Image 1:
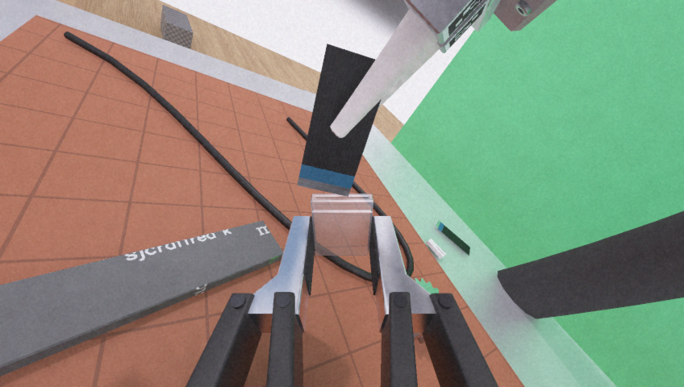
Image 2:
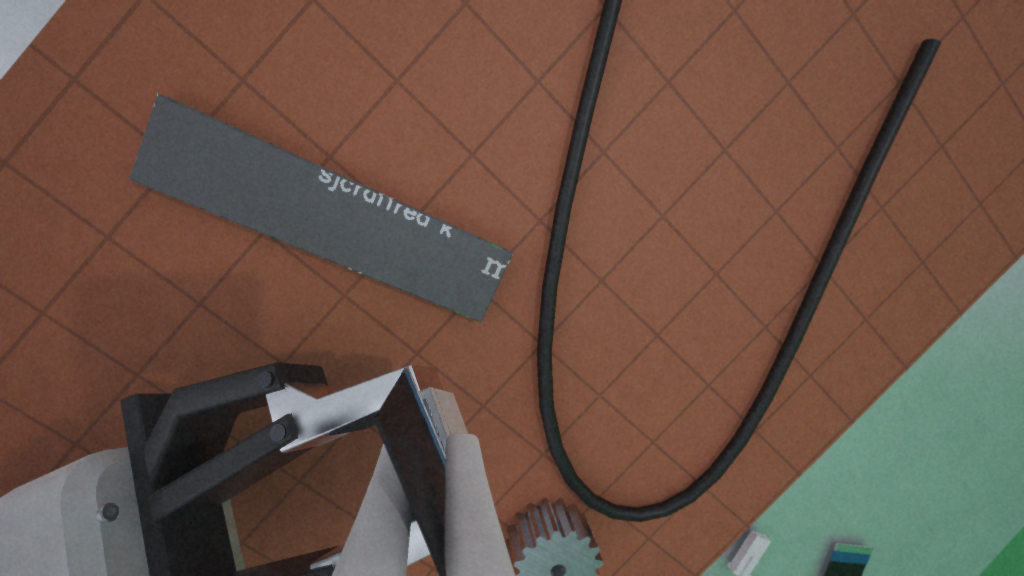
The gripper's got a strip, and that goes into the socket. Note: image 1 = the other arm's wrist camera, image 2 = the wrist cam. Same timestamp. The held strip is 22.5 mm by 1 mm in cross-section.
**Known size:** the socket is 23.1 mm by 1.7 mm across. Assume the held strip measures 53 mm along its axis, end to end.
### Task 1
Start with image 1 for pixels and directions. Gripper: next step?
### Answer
Swing the strip's back end 15.8 degrees to the left and 5.1 degrees nearer to the camera, pivoting on its tip. Shift the strip 8.1 mm to the right and 0.8 mm nearer to the camera. Then push it straight in.
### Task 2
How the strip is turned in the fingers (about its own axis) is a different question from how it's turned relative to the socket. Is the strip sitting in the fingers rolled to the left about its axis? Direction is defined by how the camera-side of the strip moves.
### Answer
no
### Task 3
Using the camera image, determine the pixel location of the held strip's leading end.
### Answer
(323, 190)
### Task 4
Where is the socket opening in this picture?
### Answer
(341, 197)
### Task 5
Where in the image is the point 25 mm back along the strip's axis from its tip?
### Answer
(338, 135)
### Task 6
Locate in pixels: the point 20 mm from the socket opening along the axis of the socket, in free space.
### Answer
(341, 156)
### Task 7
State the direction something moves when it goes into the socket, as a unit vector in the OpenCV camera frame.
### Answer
[0.00, 0.81, 0.59]
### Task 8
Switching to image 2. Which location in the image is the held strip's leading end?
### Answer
(424, 411)
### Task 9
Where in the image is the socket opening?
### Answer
(437, 445)
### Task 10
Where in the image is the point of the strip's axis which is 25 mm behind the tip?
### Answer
(420, 440)
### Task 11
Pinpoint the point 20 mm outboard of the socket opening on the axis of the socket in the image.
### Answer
(417, 451)
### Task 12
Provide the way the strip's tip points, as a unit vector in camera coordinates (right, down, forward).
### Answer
[-0.15, 0.05, 0.99]
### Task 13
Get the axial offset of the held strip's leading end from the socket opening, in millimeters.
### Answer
3.2
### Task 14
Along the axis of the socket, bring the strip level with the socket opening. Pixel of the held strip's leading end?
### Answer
(427, 411)
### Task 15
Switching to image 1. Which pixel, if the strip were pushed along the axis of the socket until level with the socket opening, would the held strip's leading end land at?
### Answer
(323, 196)
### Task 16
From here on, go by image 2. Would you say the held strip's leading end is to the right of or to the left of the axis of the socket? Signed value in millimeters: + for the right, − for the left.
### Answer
-2.7
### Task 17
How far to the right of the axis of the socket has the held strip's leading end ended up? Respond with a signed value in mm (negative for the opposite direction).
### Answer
-2.7
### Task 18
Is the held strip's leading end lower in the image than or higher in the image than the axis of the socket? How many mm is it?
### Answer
7.6 mm higher
